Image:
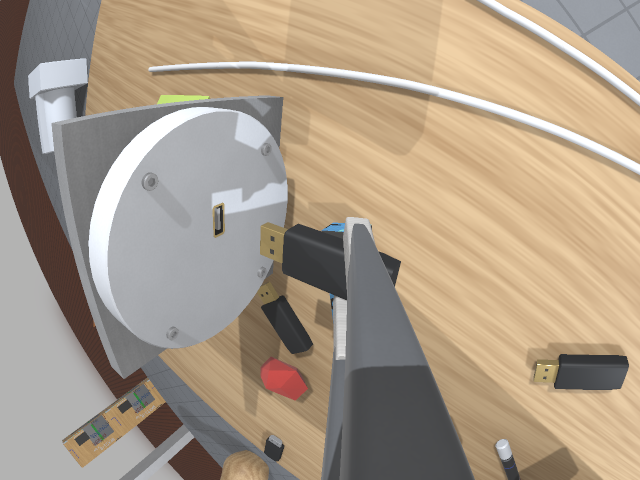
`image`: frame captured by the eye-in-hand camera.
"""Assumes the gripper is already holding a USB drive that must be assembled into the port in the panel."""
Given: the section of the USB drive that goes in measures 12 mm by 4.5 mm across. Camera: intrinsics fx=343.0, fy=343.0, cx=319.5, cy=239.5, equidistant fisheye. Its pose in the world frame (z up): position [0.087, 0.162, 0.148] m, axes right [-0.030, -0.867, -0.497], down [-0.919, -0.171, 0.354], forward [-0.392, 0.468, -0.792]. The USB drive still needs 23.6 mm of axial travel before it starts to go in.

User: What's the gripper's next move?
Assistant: It's lined up and straight, so slide it straight in.

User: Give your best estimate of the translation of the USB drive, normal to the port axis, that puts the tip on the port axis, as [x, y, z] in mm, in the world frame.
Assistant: [0.0, 0.0, 0.0]

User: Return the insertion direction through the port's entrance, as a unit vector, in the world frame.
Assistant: [0.15, 0.99, 0.00]

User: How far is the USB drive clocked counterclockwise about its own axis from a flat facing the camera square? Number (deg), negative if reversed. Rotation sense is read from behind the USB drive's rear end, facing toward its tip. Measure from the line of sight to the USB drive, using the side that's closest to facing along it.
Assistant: 33

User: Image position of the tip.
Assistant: [263, 238]

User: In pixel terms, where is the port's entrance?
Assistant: [218, 220]

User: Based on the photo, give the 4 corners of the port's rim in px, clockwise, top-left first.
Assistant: [214, 208], [222, 204], [223, 231], [215, 235]

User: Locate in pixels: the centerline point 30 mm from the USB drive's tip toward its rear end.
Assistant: [334, 265]

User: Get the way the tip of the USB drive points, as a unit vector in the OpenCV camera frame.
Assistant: [-0.86, -0.31, 0.41]

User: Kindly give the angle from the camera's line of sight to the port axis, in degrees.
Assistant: 49°

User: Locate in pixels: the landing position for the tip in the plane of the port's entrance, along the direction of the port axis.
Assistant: [218, 220]

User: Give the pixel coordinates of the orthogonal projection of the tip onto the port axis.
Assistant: [263, 238]

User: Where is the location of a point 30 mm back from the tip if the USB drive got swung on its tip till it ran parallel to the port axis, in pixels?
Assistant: [334, 265]

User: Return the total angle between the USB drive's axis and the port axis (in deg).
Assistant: 0°
